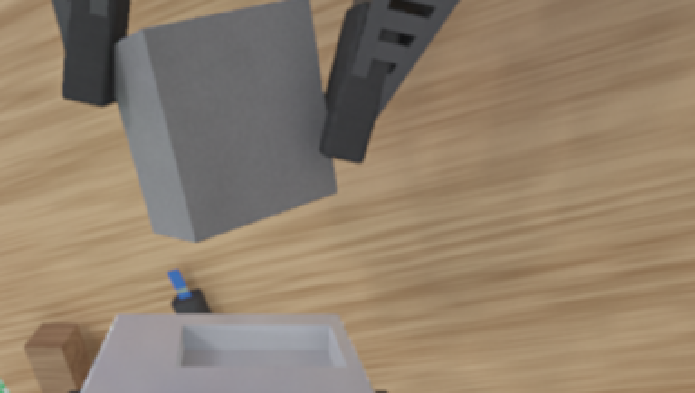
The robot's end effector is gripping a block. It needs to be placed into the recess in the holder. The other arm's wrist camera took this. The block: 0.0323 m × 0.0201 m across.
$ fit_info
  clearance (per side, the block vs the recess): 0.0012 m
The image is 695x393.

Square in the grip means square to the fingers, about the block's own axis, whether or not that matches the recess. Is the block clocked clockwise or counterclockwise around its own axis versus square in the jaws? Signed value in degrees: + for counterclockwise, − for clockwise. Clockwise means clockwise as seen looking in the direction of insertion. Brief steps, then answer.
Across its leading end, its midline runs from [173, 238] to [308, 191]
Square in the fingers, that would run from [166, 232] to [323, 195]
So it's rolled about 29° counterclockwise
So: +29

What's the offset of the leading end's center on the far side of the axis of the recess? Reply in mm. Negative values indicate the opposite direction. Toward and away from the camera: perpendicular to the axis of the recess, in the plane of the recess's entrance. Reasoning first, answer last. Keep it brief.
Leading end at [244, 214], recess at [258, 344]
Gap along the axis ≈ 27.4 mm
Pushed straight in, it lands at [242, 339]
Its miss has a component of 4.7 px away from the camera
Scale that way ≈ 1.81 px/mm
Offset = 4.7 / 1.81 = 2.6 mm
So: +2.6

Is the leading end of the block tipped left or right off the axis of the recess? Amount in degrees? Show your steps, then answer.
Leading end at [244, 214]
30 mm back along its center line: [208, 49]
If it were straight, that would be at [245, 44]
The difference has a component of 37.0 px left
At about 5.55 px/mm, that's 37.0 / 5.55 = 6.7 mm
Its rear end leans asin(6.7 / 30) = 13° that way, so its leading end points right
So: Right, 13°

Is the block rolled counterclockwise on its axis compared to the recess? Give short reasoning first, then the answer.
Across its leading end, its midline runs from [173, 238] to [308, 191]
Matched to the recess, that would run from [166, 231] to [323, 195]
So it's rolled about 30° counterclockwise
So: Yes

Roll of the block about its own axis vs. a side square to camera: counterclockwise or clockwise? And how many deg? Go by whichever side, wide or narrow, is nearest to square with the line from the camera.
Counterclockwise, 28°
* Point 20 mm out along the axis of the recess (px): [260, 253]
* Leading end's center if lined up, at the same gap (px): [261, 217]
